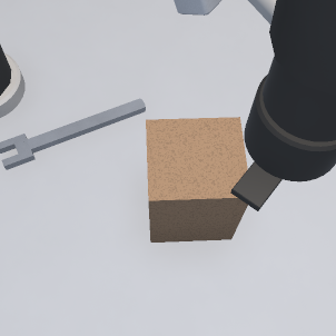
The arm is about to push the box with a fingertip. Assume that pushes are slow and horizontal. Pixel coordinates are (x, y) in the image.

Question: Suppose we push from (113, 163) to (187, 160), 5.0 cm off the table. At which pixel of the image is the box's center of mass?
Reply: (192, 184)

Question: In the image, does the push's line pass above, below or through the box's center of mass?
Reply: Above it

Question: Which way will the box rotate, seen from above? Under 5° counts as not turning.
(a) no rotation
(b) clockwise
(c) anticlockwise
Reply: b
